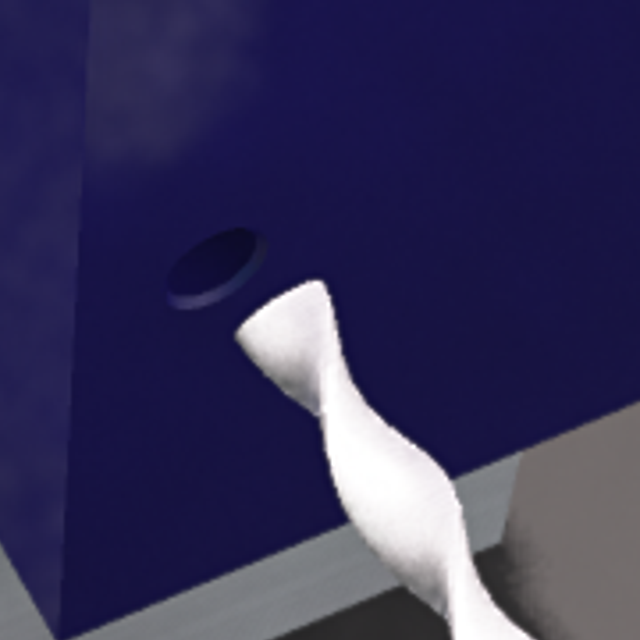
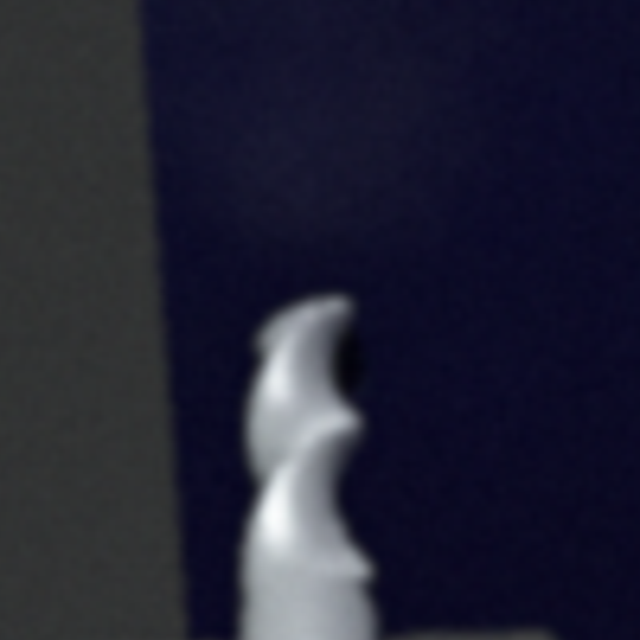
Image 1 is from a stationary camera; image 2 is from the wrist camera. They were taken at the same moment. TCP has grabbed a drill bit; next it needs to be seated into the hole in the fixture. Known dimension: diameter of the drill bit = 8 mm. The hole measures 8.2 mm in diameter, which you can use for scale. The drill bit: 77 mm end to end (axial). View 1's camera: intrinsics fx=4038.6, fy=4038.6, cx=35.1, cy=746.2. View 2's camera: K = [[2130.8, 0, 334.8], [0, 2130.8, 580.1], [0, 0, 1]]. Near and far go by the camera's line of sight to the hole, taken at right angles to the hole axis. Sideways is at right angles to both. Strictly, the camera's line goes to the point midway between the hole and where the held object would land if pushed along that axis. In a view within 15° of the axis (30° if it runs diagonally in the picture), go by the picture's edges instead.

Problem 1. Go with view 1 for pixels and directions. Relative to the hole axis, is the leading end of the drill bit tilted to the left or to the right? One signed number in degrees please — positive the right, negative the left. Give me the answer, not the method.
0.0
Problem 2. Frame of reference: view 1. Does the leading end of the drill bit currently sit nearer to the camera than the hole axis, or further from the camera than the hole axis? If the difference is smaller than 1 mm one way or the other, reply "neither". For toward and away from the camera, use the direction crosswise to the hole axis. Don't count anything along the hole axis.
nearer
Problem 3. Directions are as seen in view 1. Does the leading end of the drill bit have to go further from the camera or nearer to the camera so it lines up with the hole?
further
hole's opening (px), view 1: (215, 268)
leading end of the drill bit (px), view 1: (279, 310)
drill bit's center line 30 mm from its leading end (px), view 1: (469, 609)
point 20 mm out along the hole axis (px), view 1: (333, 456)
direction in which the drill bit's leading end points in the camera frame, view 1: [-0.44, -0.79, 0.43]
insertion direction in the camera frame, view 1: [-0.44, -0.79, 0.43]
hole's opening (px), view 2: (316, 366)
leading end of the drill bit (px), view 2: (305, 328)
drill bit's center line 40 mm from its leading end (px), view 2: (308, 599)
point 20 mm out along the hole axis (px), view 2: (319, 480)
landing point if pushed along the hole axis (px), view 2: (305, 273)
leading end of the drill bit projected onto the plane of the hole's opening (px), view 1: (214, 208)
